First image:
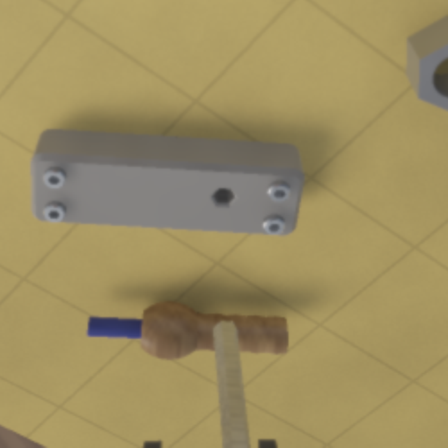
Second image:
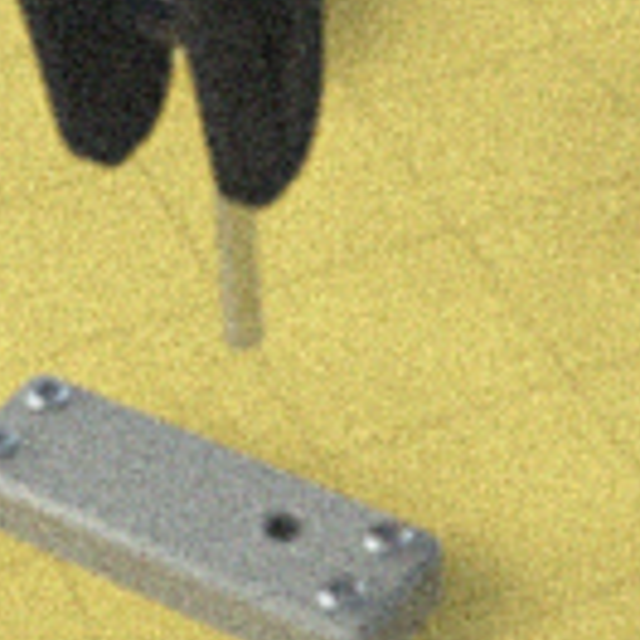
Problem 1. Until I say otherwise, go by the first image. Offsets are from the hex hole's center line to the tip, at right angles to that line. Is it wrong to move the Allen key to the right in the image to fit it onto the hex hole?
No
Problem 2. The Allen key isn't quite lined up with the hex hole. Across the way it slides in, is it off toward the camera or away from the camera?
away
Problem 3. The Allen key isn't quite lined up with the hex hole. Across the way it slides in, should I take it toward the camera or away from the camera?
toward
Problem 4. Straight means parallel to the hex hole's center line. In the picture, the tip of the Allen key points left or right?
left
